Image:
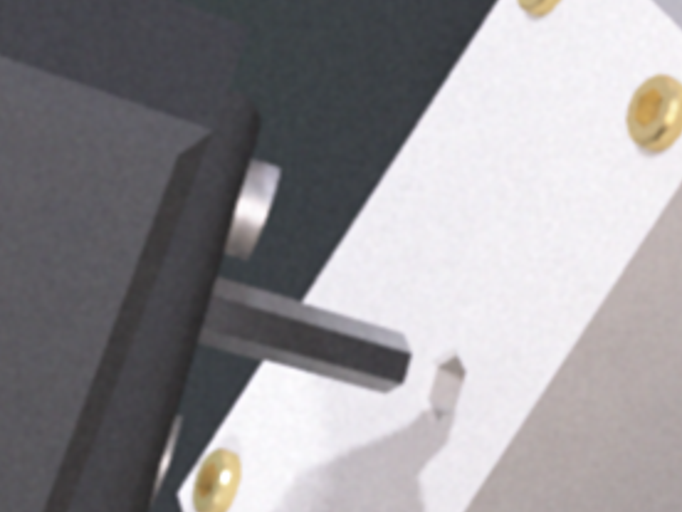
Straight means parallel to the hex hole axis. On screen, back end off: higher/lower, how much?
Lower, 3.3°

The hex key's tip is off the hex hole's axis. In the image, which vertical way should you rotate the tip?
Down

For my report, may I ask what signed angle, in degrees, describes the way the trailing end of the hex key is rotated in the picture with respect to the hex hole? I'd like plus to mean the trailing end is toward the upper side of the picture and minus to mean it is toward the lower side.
-3.3°

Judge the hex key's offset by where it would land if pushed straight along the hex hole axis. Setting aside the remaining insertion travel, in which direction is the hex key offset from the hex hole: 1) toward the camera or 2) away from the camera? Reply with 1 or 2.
1

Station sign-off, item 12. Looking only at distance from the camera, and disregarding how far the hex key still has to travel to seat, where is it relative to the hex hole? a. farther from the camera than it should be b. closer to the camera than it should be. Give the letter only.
b
